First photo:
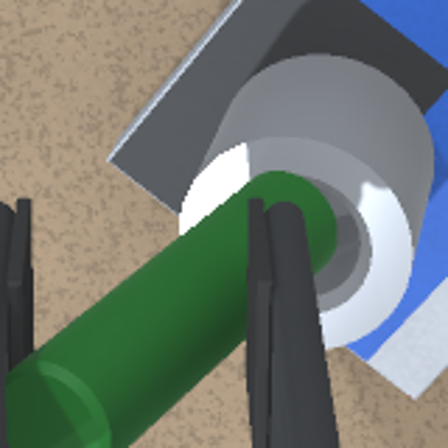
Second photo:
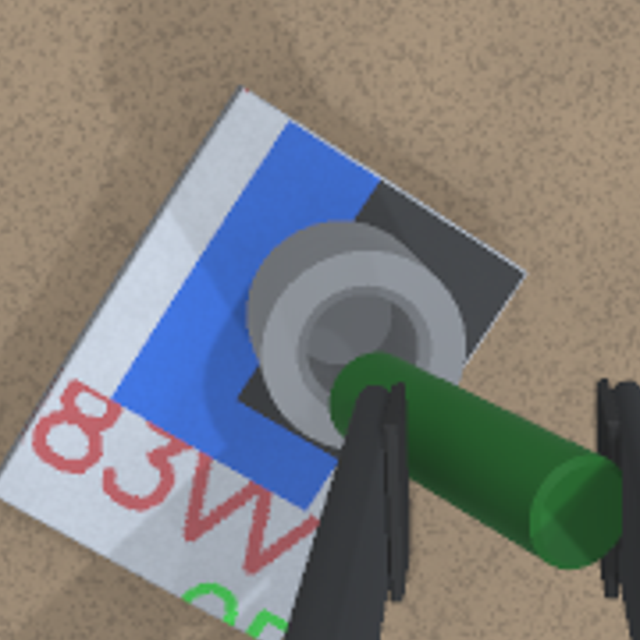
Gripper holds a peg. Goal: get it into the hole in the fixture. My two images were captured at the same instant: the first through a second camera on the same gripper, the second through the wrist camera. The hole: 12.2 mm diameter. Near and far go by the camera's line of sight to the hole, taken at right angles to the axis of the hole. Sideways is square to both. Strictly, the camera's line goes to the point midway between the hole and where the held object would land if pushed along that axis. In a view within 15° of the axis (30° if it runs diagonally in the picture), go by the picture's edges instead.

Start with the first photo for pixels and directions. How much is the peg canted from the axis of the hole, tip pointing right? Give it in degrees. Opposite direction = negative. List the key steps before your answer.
Tip at (290, 220)
30 mm back along its center line: (124, 363)
If it were straight, that would be at (228, 389)
The difference has a component of 108.1 px left
At about 12.6 px/mm, that's 108.1 / 12.6 = 8.6 mm
Its rear end leans asin(8.6 / 30) = 17° that way, so its tip points right
Answer: +17

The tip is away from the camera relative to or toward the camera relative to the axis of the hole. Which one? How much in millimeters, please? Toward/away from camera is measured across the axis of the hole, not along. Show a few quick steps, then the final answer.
The first photo: tip at (290, 220), hole at (294, 245)
The second photo: tip at (370, 397), hole at (364, 352)
Let g be the gap along the axis, d the offset away from the first photo's camera, and s the offset to the right in the first photo
s ≈ -1.1 mm
In the first photo it looks -2.0 mm out along the axis: 0.48 g + 0.88 d + 0.01 s = -2.0
In the second photo it looks 4.4 mm out along the axis: 0.28 g - 0.68 d - 0.68 s = 4.4
Solving: g = 3.2 mm, d = -4.0 mm
Answer: toward, 4.0 mm
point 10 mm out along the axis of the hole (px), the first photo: (276, 296)
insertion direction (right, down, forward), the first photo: [0.23, -0.30, 0.93]
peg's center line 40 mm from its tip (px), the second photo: (576, 510)
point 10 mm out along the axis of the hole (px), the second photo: (379, 375)
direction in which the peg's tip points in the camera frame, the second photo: [-0.50, -0.27, 0.82]
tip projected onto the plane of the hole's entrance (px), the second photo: (365, 389)
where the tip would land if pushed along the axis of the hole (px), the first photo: (295, 204)

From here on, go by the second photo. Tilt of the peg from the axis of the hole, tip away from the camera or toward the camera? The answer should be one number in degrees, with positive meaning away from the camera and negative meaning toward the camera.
-9

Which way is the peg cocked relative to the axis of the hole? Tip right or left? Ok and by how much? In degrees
left, 15 degrees
